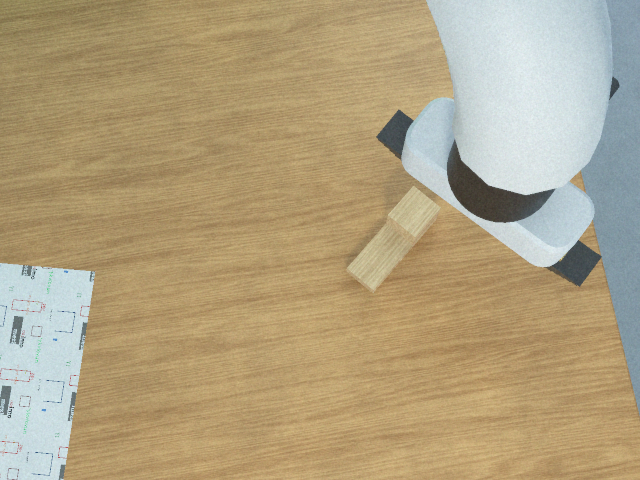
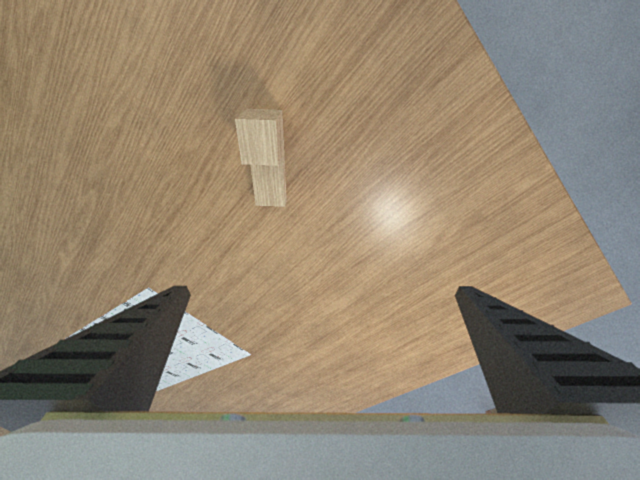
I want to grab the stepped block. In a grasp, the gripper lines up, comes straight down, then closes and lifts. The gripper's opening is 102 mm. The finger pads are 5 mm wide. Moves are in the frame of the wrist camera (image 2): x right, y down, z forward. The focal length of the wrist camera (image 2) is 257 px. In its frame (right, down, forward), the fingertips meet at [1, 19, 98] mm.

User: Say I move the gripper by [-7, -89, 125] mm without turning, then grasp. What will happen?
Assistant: A finger hits the stepped block on the way in.

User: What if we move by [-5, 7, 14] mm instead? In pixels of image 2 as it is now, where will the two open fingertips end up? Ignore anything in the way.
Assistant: [193, 299] and [428, 300]

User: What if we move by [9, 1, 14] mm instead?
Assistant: [226, 285] and [461, 286]

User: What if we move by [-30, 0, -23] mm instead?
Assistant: [48, 305] and [395, 306]
